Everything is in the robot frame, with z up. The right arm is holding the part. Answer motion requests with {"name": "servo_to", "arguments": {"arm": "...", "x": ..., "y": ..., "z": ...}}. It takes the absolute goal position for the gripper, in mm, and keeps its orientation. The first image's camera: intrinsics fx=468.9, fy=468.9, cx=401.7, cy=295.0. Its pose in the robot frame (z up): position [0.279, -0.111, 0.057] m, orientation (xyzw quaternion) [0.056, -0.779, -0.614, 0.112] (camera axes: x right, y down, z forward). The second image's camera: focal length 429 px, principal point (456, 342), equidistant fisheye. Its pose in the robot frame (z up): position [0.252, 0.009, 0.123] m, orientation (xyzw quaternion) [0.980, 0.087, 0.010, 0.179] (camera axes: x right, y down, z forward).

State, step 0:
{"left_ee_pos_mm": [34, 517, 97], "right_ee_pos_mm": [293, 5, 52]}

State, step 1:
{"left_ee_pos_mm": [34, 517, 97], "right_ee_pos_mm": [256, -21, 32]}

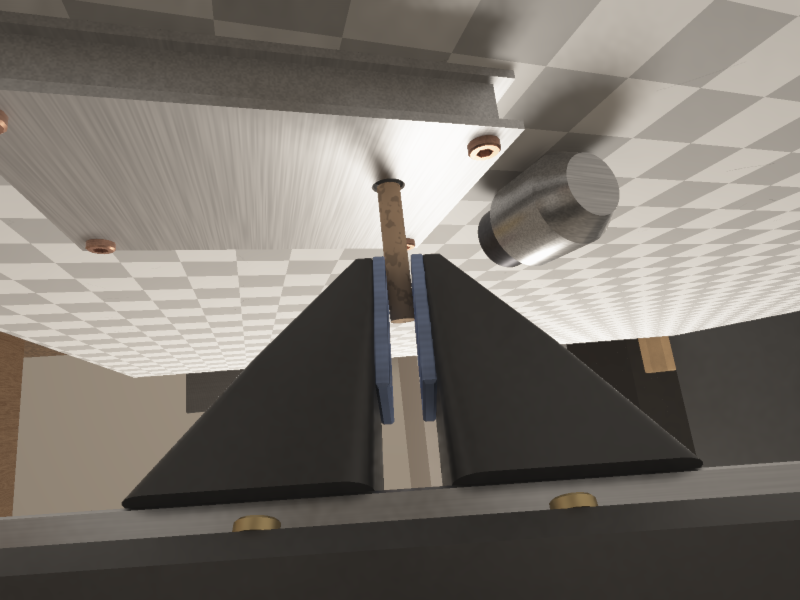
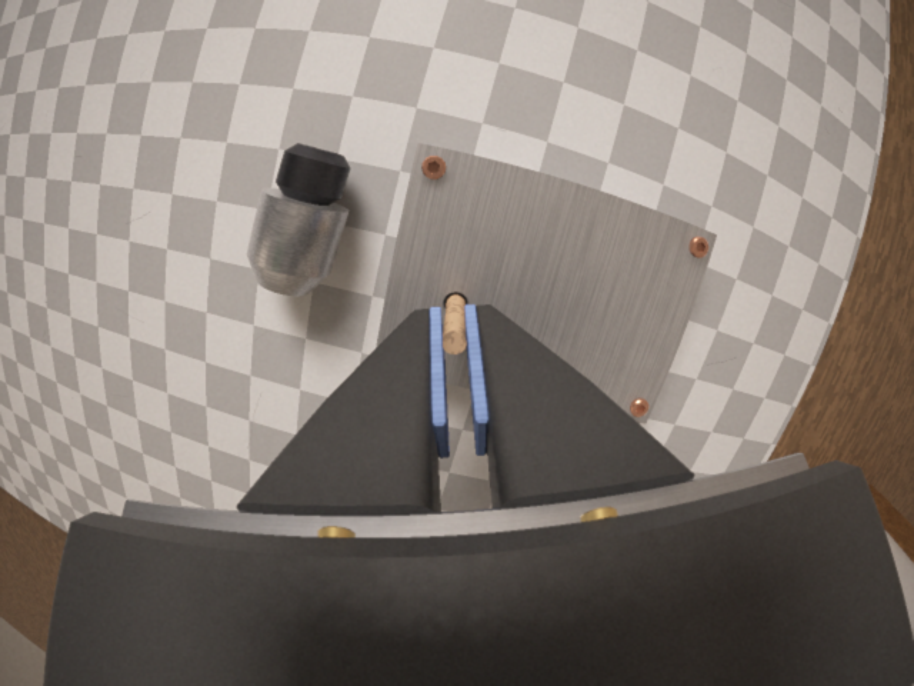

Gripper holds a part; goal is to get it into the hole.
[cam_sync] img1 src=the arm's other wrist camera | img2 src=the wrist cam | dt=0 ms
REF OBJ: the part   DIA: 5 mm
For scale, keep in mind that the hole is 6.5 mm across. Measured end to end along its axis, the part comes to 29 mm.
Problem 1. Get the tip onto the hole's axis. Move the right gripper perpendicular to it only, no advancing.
{"name": "servo_to", "arguments": {"arm": "right", "x": 256, "y": -21, "z": 32}}

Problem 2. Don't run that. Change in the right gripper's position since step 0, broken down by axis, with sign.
[-37, -26, -20]
